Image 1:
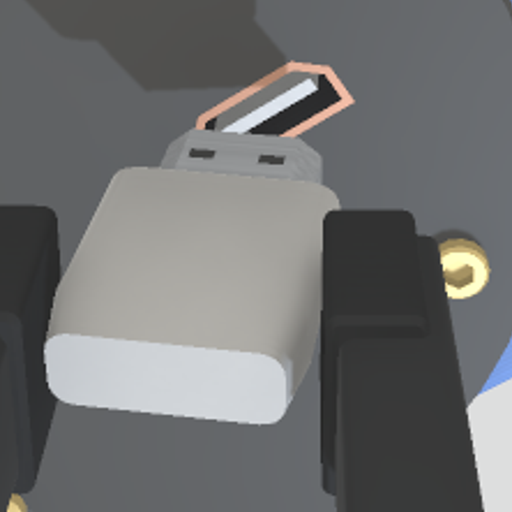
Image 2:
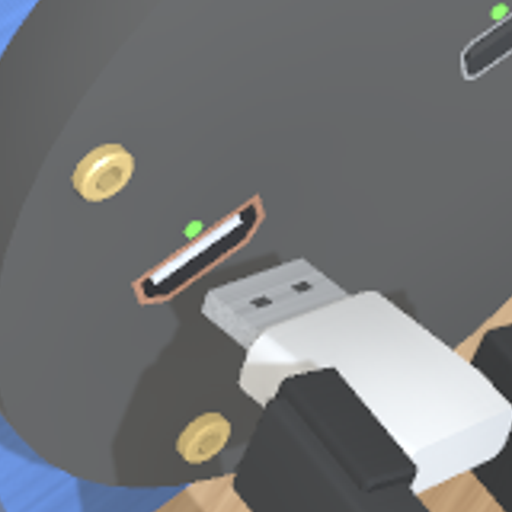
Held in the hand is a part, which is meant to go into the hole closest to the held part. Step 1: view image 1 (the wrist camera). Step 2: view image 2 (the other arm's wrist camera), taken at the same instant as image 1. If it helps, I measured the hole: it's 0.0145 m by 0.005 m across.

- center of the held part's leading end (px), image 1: (246, 153)
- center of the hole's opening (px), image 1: (264, 116)
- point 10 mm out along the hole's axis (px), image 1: (256, 166)
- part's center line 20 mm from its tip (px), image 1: (198, 286)
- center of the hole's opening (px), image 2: (201, 254)
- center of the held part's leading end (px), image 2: (248, 290)
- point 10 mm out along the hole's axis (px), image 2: (256, 312)
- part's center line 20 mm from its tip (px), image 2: (379, 394)
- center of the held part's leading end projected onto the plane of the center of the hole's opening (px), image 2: (210, 250)
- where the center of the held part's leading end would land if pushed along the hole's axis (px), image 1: (252, 119)
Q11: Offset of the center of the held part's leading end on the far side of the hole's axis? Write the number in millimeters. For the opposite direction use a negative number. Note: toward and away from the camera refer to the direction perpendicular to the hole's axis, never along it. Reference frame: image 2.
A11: 0.6
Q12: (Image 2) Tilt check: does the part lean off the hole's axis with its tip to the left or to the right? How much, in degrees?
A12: 7.0 degrees left
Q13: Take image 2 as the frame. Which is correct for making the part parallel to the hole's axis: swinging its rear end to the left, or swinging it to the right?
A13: left
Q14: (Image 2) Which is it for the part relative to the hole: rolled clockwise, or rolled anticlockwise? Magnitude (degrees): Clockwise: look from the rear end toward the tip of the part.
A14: 34.6 degrees clockwise
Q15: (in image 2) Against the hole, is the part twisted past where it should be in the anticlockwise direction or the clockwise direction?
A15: clockwise
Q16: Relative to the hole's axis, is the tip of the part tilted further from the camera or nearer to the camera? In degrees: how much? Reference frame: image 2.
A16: 1.8 degrees nearer
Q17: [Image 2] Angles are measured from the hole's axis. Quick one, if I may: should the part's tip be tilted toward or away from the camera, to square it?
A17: Away
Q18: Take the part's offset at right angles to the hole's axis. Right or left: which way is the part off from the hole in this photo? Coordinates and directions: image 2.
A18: It's off to the right.
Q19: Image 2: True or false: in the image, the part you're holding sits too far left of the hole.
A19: False
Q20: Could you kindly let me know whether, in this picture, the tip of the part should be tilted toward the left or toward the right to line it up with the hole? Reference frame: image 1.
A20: The tip should be tilted toward the left.
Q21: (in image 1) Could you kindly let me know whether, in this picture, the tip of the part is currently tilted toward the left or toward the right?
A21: The tip is tilted toward the right.
